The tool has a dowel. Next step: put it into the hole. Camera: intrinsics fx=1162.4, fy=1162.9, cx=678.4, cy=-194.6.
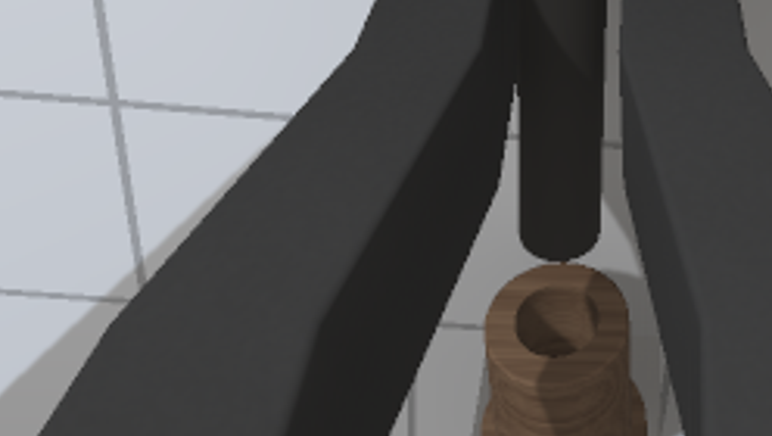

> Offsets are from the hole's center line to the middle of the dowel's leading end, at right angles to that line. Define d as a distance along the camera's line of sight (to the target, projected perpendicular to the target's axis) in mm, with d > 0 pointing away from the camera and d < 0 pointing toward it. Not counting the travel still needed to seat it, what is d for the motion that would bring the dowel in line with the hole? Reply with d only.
2.3

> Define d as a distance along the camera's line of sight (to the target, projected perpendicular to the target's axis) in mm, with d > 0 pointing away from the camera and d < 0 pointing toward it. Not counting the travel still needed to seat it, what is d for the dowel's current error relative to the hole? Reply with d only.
-2.3

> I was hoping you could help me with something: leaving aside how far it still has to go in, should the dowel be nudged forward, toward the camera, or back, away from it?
back

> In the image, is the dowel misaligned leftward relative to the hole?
No

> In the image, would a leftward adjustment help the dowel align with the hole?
Yes

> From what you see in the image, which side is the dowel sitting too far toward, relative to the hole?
The right

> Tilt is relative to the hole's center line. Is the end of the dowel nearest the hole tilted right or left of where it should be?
left

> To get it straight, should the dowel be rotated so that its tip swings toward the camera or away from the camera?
Away from the camera

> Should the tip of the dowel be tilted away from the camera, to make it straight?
Yes
